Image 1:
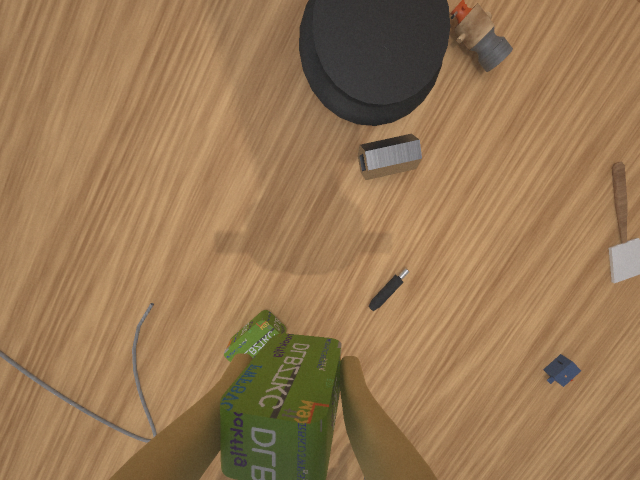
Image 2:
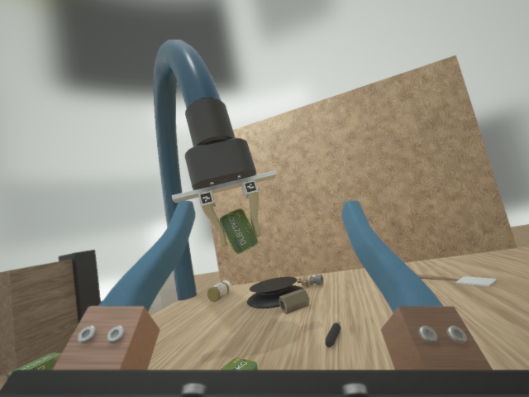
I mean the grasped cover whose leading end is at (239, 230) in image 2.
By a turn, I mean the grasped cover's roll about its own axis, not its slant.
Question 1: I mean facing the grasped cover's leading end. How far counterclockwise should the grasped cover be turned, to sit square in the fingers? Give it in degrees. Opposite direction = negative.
-11

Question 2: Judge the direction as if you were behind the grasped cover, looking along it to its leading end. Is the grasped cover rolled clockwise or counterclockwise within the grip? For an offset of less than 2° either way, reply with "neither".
clockwise

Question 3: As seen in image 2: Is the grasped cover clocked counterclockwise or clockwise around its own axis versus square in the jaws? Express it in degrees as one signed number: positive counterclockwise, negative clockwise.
+11

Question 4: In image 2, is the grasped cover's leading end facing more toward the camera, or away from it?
toward
